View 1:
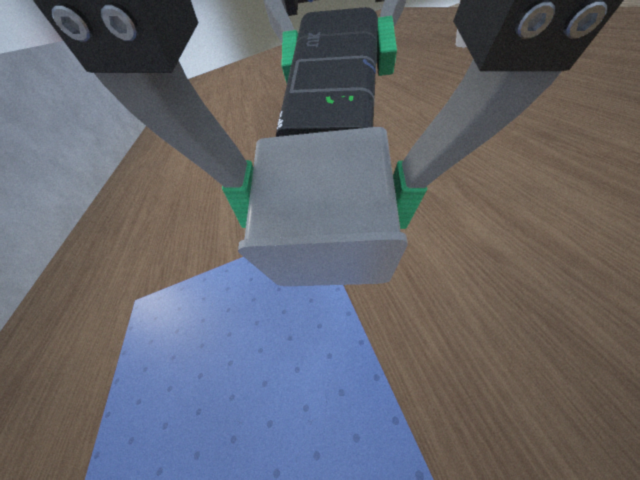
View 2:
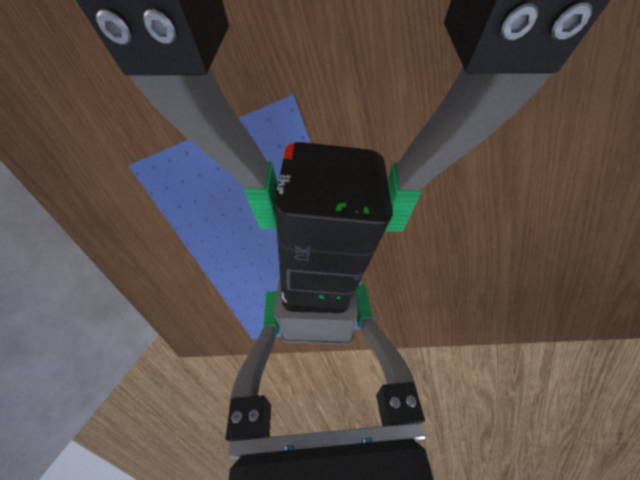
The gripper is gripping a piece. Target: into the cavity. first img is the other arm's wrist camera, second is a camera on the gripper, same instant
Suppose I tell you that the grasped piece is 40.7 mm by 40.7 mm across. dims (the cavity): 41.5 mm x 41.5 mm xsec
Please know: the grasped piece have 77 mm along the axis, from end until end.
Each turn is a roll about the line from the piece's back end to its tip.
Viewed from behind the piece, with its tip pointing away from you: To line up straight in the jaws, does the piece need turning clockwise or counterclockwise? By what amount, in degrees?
0 deg
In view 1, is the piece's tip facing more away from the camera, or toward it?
Toward
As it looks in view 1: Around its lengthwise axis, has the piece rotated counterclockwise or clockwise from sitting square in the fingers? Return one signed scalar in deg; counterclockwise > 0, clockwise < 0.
0
